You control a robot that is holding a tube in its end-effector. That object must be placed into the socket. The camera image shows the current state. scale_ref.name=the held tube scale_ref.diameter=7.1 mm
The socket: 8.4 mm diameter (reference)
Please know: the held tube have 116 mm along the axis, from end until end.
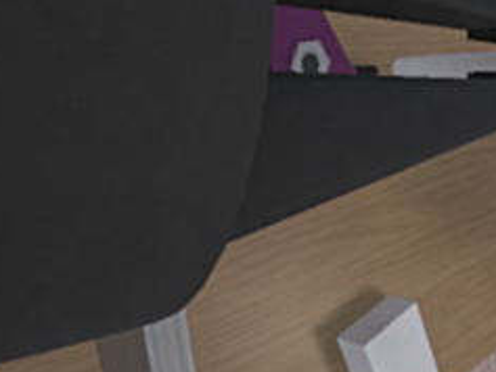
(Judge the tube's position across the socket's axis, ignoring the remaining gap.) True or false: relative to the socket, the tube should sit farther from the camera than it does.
False

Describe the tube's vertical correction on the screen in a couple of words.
Move it up

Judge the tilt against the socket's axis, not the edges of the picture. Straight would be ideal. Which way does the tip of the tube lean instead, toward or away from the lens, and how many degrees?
Away from the lens, 5°
